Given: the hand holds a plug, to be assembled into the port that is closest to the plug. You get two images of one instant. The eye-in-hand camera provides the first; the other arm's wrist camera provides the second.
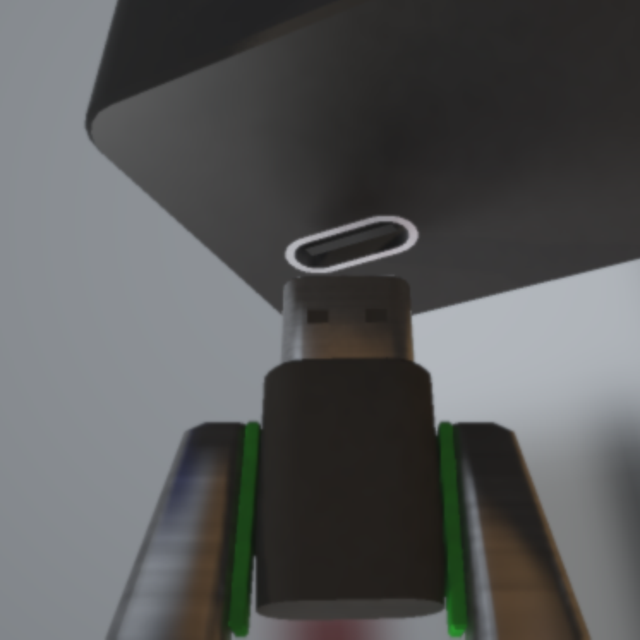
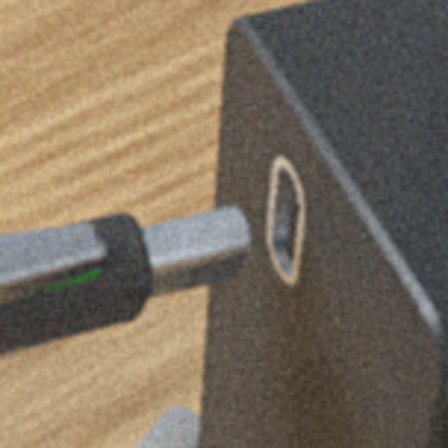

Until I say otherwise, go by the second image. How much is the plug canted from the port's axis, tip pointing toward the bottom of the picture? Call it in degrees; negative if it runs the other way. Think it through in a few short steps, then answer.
Tip at (232, 242)
10 mm back along its center line: (146, 263)
If it were straight, that would be at (147, 265)
The difference has a component of 1.8 px toward the top of the picture
At about 9.25 px/mm, that's 1.8 / 9.25 = 0.2 mm
Its tail end leans asin(0.2 / 10) = 1° that way, so its tip points toward the bottom of the picture
Final answer: 1
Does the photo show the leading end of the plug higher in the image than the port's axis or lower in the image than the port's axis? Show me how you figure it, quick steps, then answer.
Tip at (232, 242), port at (285, 222)
Gap along the axis ≈ 6.7 mm
Pushed straight in, it lands at (289, 228)
Its miss has a component of 6.9 px toward the bottom of the picture
Scale that way ≈ 9.06 px/mm
Offset = 6.9 / 9.06 = 0.8 mm
Final answer: Lower
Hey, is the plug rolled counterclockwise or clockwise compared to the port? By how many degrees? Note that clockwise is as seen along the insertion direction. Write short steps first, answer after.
Across its tip, its midline runs from (225, 218) to (240, 267)
Matched to the port, that would run from (223, 224) to (242, 261)
So it's rolled about 26° clockwise
Final answer: 26° clockwise
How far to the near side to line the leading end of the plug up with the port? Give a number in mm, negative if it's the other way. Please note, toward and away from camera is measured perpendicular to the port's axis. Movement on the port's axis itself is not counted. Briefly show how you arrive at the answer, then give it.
The second image: tip at (232, 242), port at (285, 222)
The first image: tip at (346, 287), port at (350, 245)
Let g be the gap along the axis, d the offset away from the second image's camera, and s the offset downward in the second image
s ≈ 0.8 mm
In the second image it looks 6.1 mm out along the axis: 0.94 g + 0.33 d = 6.1
In the first image it looks -0.5 mm across the axis (right is positive): 0.97 d + 0.23 s = -0.5
Solving: g = 6.7 mm, d = -0.7 mm
Final answer: -0.7
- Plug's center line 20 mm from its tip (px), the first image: (348, 452)
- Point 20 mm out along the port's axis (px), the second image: (115, 266)
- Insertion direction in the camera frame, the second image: [0.95, -0.23, 0.20]
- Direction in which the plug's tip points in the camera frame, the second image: [0.96, -0.21, 0.18]
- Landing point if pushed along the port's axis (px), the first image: (346, 241)
